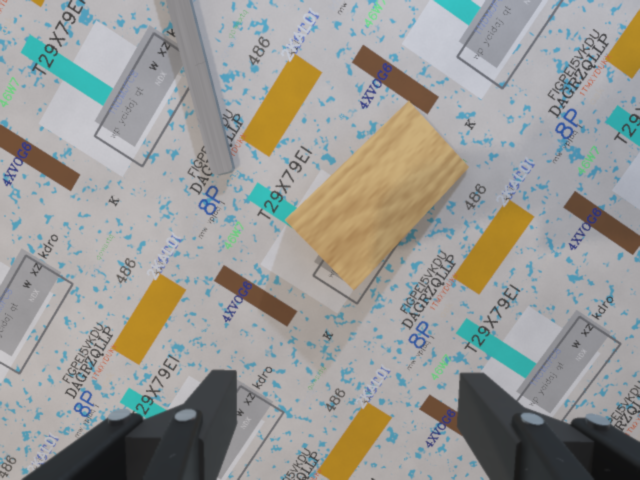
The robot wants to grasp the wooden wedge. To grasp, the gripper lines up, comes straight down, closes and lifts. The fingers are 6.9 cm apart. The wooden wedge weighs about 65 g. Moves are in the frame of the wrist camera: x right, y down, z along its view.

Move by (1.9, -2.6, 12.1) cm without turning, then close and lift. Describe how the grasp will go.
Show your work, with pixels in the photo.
Open fingertips: (309, 275) and (417, 277)
Their height above the table: 1.2 cm
Way in: clear.
The fingers overlap it by 2.0 cm from their tips.
They meet a corner or a slope.
That's too steep for friction to hold.
Answer: It slips out as the fingers close.

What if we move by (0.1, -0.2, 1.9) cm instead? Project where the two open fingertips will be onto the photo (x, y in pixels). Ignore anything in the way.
(251, 371) and (440, 373)

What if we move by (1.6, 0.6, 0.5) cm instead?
(288, 411) and (501, 413)

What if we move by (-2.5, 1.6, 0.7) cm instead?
(166, 437) and (375, 439)

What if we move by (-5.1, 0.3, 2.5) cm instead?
(118, 377) and (300, 379)
